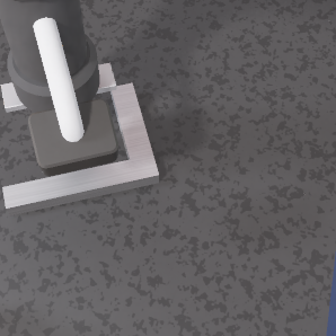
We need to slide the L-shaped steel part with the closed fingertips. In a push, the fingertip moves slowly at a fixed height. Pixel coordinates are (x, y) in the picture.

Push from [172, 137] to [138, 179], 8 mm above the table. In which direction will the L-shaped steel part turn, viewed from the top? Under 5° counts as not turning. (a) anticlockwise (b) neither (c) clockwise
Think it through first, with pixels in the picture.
In the picture, it goes mostly down.
The center of mass is at [100, 161].
The push's line passes right of the center of mass.
Pushing down, right of the center of mass, turns it clockwise.
Answer: c
